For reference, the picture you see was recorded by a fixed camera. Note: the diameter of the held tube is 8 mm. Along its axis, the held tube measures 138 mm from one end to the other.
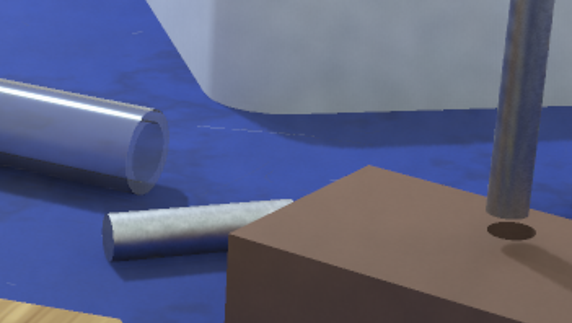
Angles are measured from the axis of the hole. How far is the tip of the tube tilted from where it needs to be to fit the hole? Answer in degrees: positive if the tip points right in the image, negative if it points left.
-2°
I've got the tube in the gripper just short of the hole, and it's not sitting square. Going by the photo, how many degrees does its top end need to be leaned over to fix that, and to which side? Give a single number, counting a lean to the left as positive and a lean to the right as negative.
2°
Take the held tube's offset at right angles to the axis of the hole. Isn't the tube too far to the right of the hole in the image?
No
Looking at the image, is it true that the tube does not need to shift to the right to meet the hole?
No
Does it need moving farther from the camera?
Yes.
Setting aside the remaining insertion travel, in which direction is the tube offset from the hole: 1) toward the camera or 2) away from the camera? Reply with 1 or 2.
1
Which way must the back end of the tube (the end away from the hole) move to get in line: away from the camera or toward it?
Toward it
